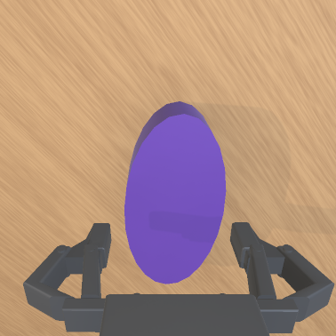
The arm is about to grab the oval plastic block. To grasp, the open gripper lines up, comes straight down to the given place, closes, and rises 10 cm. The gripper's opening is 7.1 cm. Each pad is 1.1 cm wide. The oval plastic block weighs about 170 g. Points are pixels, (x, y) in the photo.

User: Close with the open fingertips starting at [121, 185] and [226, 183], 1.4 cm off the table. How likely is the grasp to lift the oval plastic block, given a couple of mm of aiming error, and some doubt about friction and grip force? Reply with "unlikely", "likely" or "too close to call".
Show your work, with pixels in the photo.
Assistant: Way in: clear.
The fingers overlap it by 1.5 cm from their tips.
Width at the pads: 6.3 cm
Once gripped, the pads press on it about 5° from head-on.
Weight: about 170 g
Center of mass: [172, 199], 1.1 cm horizontally from the middle of where it's gripped
The pads can hold that.
Answer: likely
